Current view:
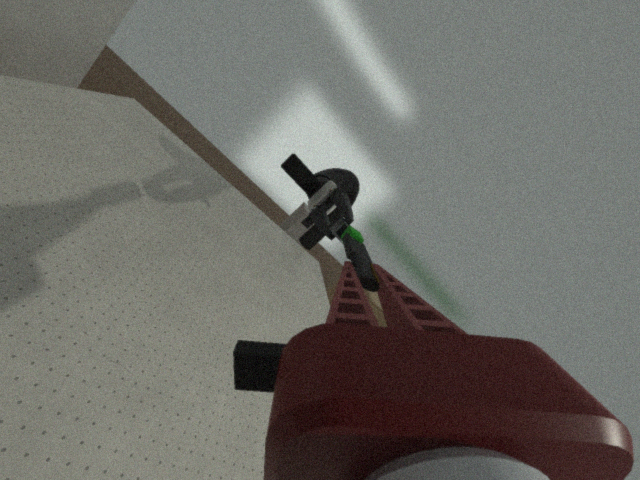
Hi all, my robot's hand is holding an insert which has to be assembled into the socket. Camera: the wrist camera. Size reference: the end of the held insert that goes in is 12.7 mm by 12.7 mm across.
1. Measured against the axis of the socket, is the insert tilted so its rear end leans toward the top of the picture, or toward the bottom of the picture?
Down
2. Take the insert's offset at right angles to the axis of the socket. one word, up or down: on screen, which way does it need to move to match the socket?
down
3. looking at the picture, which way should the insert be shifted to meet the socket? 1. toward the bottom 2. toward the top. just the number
1
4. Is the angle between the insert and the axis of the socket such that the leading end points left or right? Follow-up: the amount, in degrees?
7 deg right
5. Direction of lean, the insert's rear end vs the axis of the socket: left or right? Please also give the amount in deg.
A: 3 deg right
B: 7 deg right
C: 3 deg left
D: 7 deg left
D
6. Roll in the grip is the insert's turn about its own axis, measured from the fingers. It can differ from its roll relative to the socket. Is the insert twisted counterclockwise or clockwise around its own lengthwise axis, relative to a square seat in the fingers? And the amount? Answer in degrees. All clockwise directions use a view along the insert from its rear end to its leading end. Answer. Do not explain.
28 deg clockwise
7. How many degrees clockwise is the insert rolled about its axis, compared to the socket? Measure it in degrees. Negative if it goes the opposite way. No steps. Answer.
-13
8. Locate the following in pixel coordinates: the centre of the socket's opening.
(344, 233)
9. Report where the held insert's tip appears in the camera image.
(350, 234)
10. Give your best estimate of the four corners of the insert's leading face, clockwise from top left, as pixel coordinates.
(349, 225), (359, 232), (351, 242), (341, 235)
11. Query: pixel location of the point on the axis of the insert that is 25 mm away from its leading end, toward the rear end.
(354, 244)
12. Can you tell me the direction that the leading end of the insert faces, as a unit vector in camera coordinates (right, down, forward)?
[0.00, -0.38, 0.92]
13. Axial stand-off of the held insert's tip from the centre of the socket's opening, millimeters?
Hard to tell at this size: about 6 to 30 mm. A closer look would help.
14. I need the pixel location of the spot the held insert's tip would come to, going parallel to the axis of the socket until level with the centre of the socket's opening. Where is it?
(346, 228)
